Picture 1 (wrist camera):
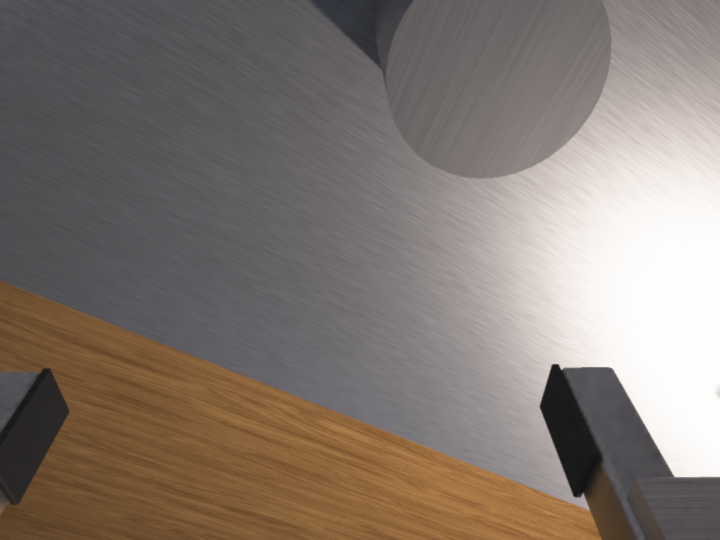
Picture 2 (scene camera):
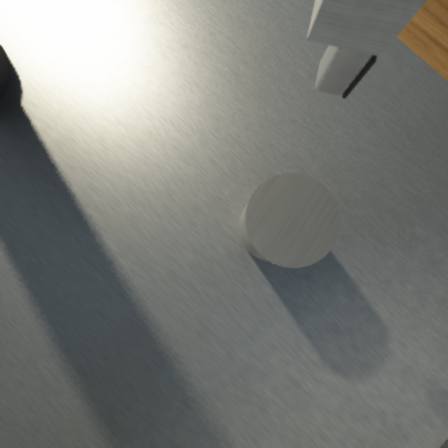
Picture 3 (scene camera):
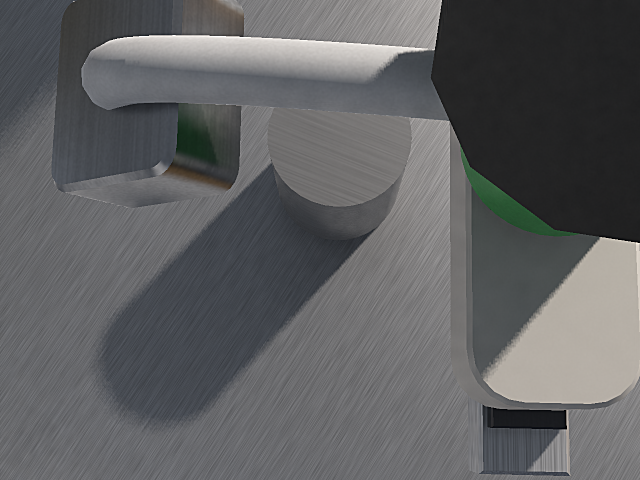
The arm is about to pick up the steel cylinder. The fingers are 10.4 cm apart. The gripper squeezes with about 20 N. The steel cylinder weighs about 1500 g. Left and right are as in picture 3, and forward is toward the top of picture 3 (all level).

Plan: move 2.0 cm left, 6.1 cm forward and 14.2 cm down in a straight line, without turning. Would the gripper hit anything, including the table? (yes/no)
yes
